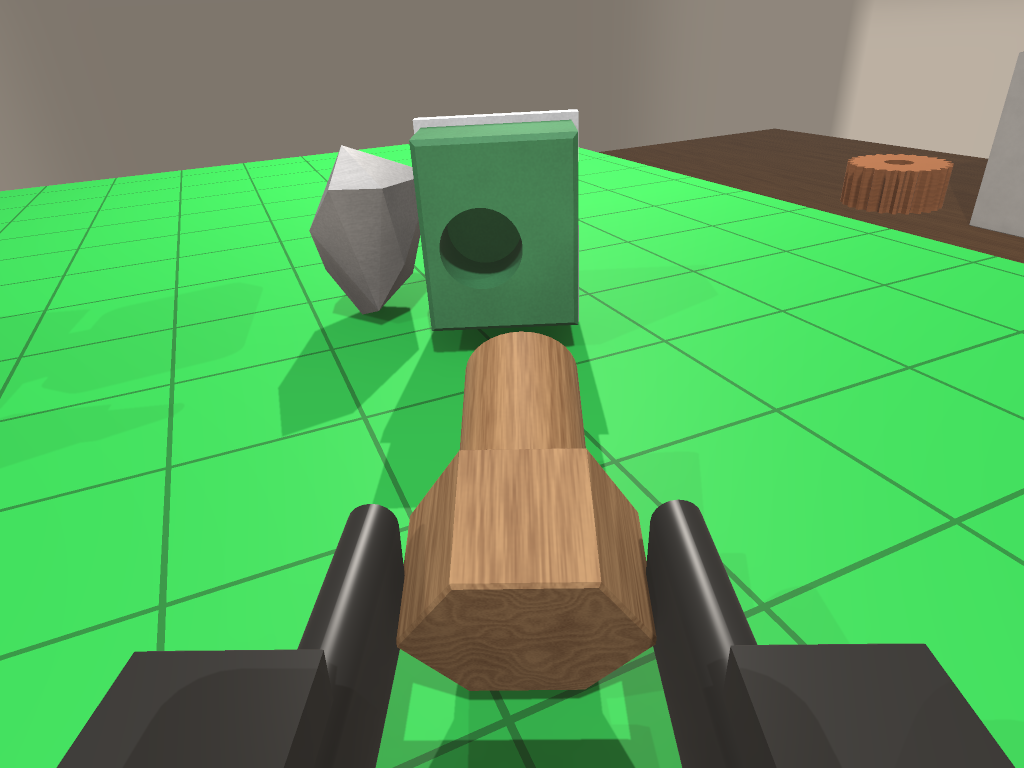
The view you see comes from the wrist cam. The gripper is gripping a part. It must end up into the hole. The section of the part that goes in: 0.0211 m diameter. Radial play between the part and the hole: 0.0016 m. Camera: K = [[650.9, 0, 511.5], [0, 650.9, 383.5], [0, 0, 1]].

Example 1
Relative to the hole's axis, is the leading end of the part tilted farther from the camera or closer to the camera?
closer

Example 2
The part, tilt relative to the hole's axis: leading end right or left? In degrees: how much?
1° left

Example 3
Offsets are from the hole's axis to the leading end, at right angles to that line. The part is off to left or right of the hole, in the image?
Right

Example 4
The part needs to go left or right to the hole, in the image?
Left
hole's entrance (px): (481, 249)
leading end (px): (521, 375)
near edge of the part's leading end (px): (526, 331)
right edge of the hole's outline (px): (522, 252)
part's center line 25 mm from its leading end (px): (523, 480)
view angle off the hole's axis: 17°
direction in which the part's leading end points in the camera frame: [0.00, -0.69, 0.72]
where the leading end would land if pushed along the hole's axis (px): (519, 251)
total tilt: 15°
